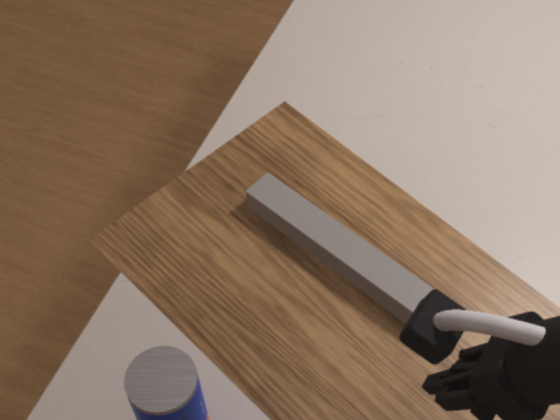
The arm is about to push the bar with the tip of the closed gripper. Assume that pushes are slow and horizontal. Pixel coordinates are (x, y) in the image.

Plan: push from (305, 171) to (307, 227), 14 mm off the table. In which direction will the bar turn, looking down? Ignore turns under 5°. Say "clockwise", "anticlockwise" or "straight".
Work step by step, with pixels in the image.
In the image, it goes mostly down.
The center of mass is at (344, 252).
The push's line passes left of the center of mass.
Pushing down, left of the center of mass, turns it counterclockwise.
Answer: anticlockwise
